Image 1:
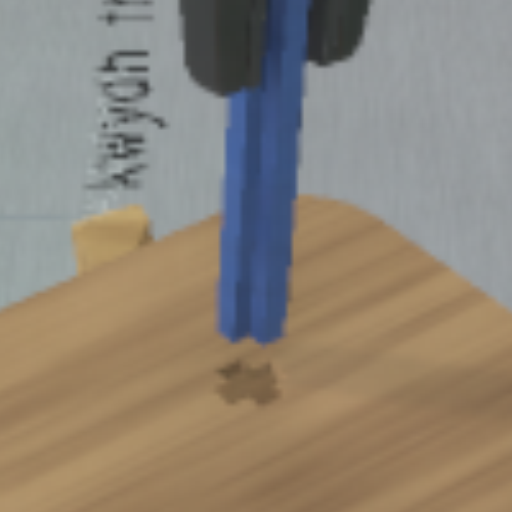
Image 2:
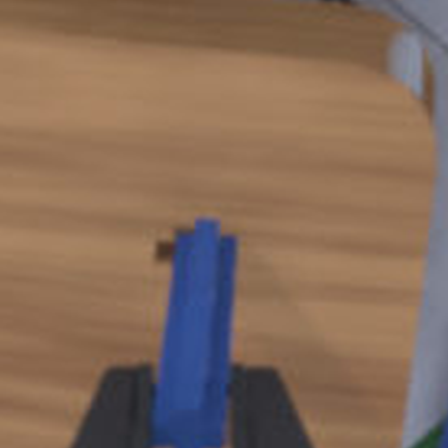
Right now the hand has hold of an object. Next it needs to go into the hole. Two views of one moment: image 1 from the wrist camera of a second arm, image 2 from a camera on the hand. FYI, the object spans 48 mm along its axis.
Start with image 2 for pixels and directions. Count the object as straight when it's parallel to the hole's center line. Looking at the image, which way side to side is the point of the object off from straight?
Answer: Left
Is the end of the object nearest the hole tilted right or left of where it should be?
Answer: left
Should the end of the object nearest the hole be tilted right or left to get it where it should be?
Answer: right
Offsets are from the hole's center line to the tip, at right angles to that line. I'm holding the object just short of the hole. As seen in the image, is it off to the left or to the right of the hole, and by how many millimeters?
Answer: To the right, 3 mm
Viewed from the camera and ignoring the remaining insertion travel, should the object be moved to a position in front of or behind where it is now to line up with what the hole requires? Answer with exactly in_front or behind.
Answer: behind
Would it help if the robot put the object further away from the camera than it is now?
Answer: Yes
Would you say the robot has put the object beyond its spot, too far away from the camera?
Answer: No
